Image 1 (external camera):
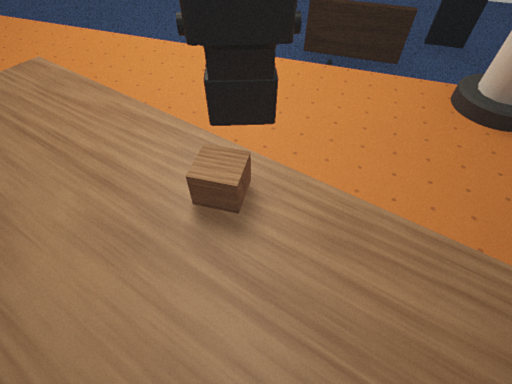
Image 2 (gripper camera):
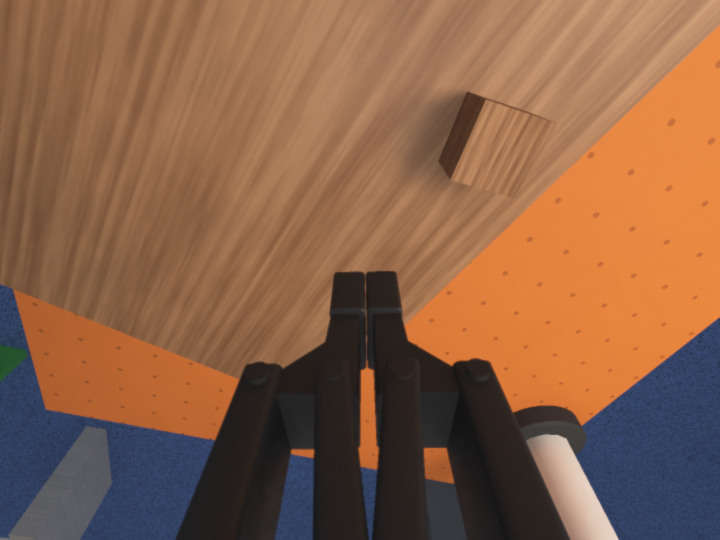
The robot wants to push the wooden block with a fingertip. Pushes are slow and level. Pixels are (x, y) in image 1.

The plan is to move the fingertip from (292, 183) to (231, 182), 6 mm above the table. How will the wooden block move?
It slides, and turns counterclockwise by about 15° (seen from above).
